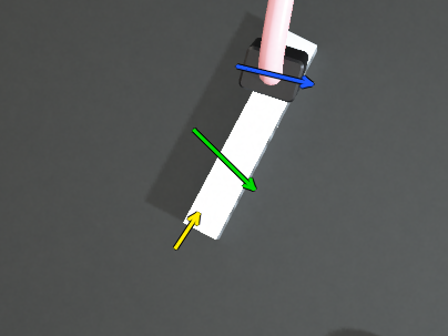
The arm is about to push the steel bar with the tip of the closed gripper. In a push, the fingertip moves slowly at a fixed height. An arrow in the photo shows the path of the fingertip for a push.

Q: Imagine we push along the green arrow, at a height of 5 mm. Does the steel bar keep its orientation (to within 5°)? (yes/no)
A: no
